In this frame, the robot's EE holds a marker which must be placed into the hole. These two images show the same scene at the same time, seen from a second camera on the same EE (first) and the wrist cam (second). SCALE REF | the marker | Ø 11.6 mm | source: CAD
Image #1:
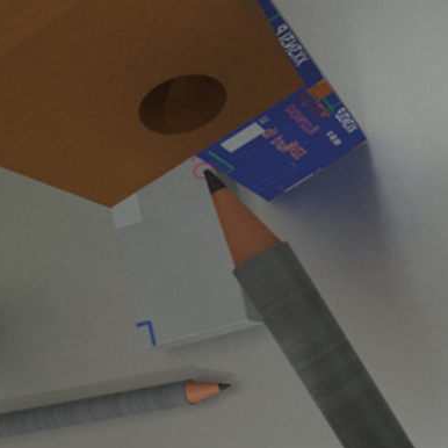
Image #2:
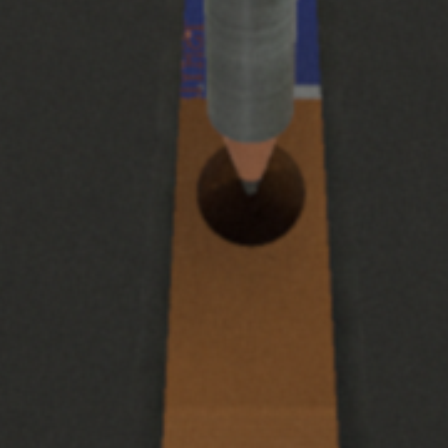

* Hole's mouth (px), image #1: (184, 106)
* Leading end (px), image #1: (206, 170)
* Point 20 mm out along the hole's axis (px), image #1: (231, 193)
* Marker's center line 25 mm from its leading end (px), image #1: (281, 291)
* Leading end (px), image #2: (250, 190)
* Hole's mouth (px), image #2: (250, 191)
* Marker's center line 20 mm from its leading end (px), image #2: (250, 96)
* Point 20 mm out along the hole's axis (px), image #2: (251, 135)
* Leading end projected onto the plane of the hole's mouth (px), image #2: (250, 237)
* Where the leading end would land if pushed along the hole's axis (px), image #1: (162, 89)

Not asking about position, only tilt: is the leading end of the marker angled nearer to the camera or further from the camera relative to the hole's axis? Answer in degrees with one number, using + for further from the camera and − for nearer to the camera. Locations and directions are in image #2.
-13.1

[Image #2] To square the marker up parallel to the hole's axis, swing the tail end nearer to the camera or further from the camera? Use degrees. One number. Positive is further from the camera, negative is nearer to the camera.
-13.1

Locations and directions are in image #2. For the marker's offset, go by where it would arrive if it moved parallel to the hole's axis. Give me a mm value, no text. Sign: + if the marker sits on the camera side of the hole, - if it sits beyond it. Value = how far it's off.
7.1

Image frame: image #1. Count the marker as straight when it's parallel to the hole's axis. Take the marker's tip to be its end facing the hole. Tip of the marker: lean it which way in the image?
Right

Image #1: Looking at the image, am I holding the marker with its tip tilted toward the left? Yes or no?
Yes
